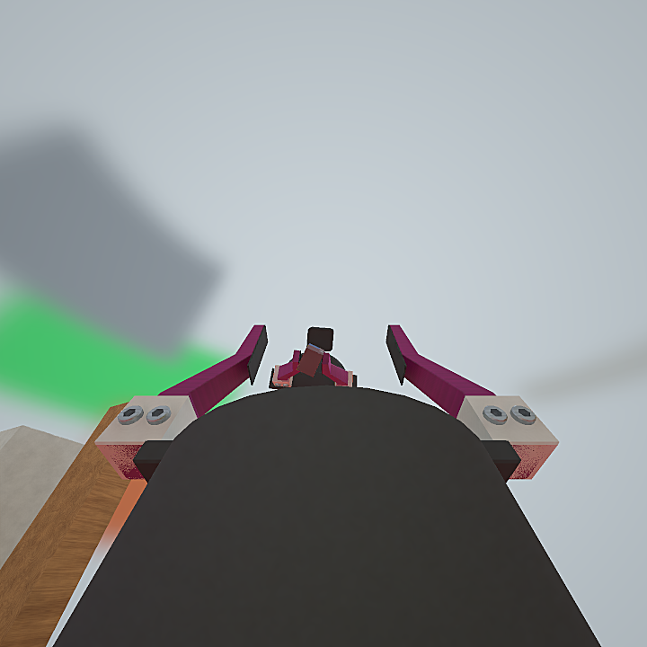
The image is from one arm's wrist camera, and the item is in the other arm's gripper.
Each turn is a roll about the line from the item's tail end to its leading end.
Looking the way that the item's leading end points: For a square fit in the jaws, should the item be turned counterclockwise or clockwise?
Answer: clockwise
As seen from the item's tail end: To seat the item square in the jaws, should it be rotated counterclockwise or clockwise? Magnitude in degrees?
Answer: 20° clockwise
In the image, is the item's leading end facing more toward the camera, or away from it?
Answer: toward
